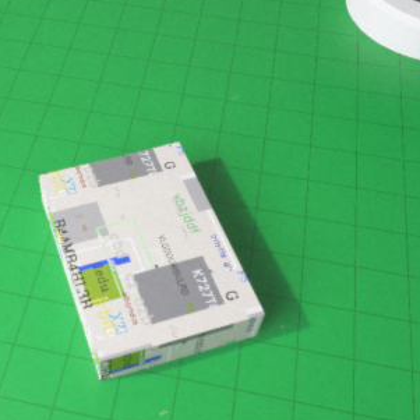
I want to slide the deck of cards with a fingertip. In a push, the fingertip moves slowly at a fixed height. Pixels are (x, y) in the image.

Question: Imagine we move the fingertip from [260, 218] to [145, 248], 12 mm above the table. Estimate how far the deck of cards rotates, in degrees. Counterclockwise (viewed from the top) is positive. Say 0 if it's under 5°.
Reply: 0
